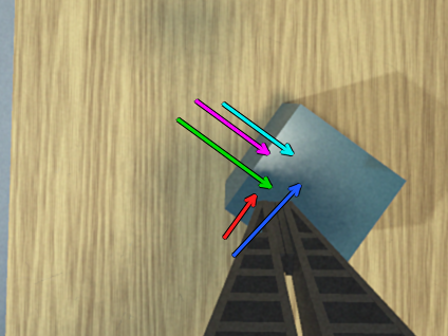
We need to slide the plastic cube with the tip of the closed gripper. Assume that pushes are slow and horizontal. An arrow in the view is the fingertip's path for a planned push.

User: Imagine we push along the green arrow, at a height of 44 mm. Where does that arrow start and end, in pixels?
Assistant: From [178, 119] to [269, 186]

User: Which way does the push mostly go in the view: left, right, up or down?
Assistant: right

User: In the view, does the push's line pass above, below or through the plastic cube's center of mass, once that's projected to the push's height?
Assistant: Below it

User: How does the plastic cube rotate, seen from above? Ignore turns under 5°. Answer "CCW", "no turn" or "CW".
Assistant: CCW
